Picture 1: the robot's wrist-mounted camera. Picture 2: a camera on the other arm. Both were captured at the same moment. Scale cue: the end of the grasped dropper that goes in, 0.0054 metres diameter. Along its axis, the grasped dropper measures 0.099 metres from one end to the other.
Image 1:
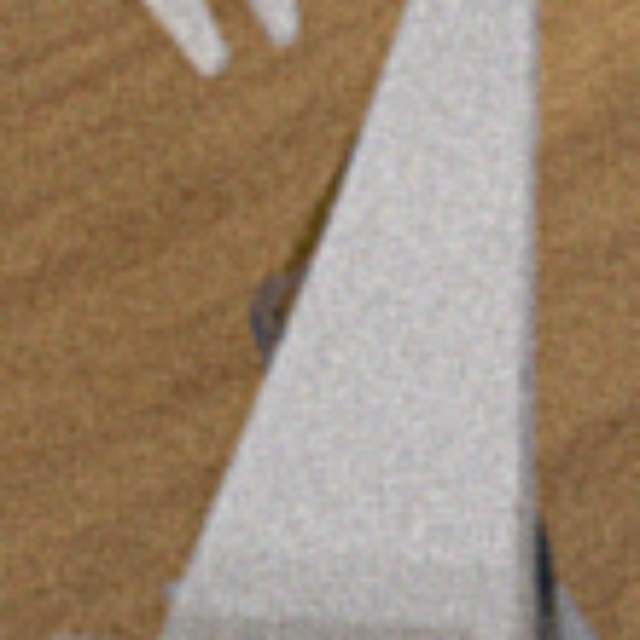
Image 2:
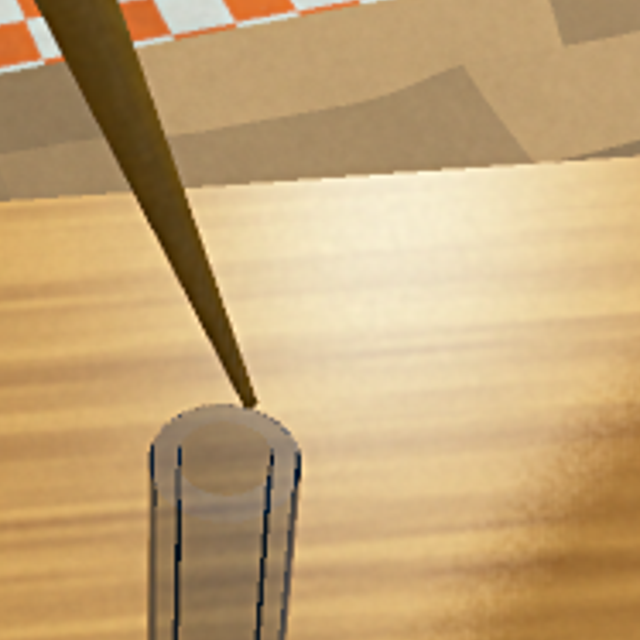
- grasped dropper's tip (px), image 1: [286, 273]
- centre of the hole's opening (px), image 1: [315, 310]
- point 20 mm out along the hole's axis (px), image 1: [288, 186]
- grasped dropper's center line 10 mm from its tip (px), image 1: [324, 218]
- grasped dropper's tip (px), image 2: [250, 404]
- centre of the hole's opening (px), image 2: [225, 457]
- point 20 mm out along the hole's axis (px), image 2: [234, 266]
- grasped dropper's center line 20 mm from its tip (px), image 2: [152, 175]
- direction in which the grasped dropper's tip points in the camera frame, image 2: [0.35, 0.81, 0.47]
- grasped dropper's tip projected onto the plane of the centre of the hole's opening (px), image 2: [247, 464]
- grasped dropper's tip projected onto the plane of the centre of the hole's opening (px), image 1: [295, 312]
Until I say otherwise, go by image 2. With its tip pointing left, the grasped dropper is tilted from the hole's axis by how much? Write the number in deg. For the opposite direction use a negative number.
-21.9
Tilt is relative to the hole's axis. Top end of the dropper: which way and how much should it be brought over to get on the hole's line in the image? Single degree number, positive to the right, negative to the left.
21.9°
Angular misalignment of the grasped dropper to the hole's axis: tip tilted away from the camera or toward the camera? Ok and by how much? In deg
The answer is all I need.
toward, 11.7°
